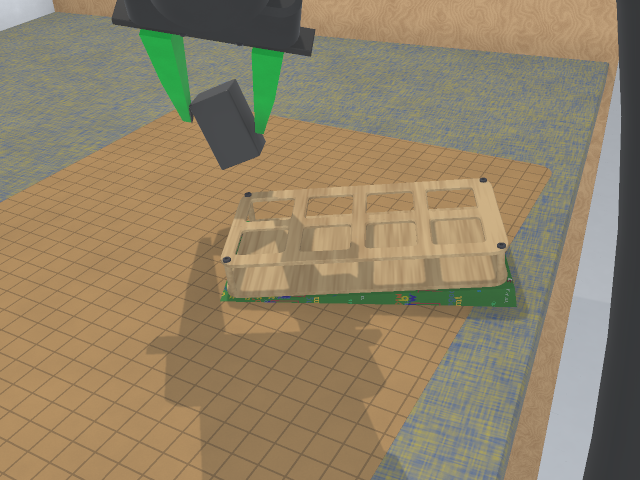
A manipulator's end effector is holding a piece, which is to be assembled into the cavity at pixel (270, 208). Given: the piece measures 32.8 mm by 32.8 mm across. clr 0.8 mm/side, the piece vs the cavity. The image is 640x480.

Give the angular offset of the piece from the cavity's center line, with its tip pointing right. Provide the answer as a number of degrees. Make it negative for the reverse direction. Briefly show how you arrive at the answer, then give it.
Tip at (244,155)
50 mm back along its center line: (215,96)
If it were straight, that would be at (233,93)
The difference has a component of 18.9 px left
At about 1.36 px/mm, that's 18.9 / 1.36 = 13.9 mm
Its tail end leans asin(13.9 / 50) = 16° that way, so its tip points right
So: +16
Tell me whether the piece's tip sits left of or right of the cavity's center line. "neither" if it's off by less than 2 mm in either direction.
Left
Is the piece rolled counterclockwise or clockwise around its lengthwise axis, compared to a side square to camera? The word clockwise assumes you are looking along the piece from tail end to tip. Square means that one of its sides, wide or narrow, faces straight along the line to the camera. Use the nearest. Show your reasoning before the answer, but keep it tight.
Across its tip, its midline runs from (226,162) to (262,148)
Square to the camera, that would run from (225,164) to (262,146)
So it's rolled about 19° clockwise
So: Clockwise
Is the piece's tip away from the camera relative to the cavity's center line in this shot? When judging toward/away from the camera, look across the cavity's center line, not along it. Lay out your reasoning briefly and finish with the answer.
Tip at (244,155), cavity at (270,208)
Gap along the axis ≈ 31.9 mm
Pushed straight in, it lands at (250,192)
Its miss has a component of 19.3 px away from the camera
Scale that way ≈ 0.59 px/mm
Offset = 19.3 / 0.59 = 32.7 mm
So: Yes
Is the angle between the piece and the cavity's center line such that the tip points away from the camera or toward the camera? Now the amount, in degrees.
8 degrees toward
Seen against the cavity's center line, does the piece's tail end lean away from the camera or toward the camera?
Away
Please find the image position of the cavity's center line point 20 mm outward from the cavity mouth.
(266,185)
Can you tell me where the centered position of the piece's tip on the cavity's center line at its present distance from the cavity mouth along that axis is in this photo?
(264,170)
